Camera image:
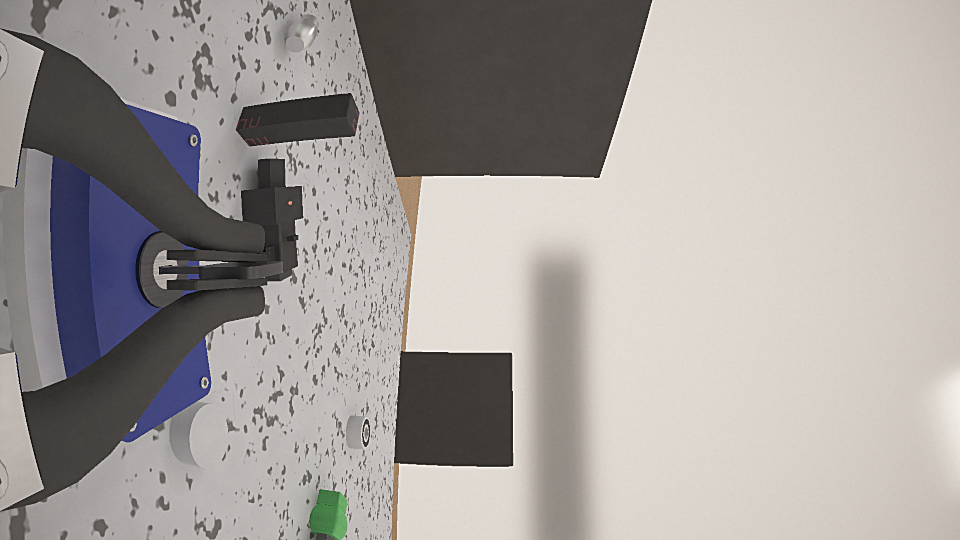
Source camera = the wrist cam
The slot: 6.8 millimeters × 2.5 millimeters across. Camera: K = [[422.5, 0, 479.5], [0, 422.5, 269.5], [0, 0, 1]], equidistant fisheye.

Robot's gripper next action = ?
Move the held key 10.8 mm to the far side. Then slide it straight in.

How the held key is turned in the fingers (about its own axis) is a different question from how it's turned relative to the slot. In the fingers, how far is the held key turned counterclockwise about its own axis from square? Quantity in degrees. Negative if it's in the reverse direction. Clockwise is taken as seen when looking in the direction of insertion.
+5.3
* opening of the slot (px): x=165, y=269
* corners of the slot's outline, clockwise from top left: x=158, y=266, x=172, y=264, x=172, y=272, x=159, y=274
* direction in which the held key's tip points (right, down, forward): [-1.00, 0.00, 0.02]
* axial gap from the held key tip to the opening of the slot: 8.6 mm
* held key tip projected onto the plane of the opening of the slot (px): x=142, y=269
